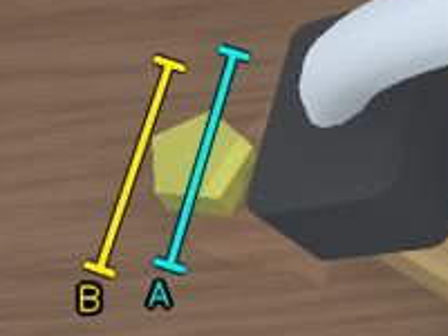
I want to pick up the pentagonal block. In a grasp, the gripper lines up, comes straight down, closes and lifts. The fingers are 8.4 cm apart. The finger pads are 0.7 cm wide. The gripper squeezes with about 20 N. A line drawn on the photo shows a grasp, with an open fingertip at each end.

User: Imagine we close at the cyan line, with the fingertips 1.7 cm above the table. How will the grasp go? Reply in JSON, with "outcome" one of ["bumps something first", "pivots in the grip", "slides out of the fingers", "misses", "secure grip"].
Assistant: {"outcome": "misses"}
